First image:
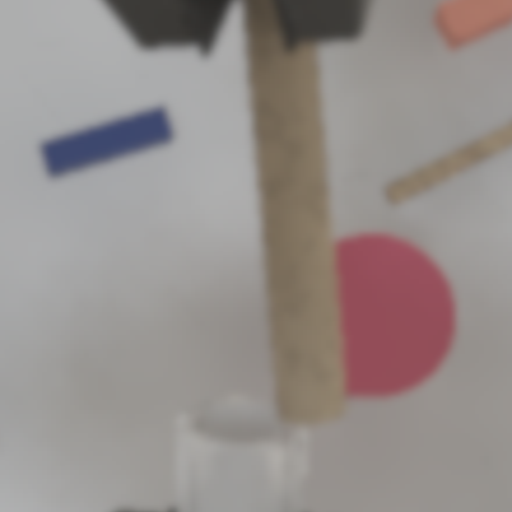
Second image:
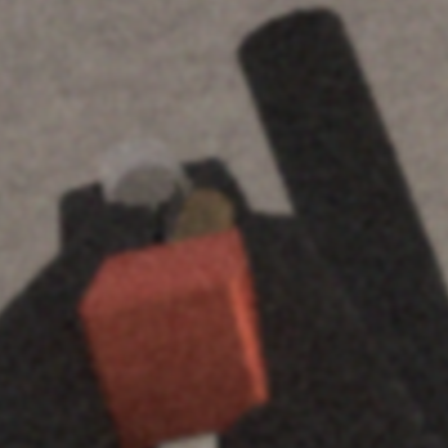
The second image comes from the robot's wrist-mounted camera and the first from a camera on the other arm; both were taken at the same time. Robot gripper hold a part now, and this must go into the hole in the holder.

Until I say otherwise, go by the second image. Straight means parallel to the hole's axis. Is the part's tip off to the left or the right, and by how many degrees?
The right, 7°
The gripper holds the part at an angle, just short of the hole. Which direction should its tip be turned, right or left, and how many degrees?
Left, 7 degrees
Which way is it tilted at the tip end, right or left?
right
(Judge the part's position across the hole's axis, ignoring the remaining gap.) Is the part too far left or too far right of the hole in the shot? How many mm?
Right, 5.6 mm
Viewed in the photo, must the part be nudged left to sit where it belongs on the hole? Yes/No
Yes
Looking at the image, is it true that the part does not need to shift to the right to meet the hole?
Yes
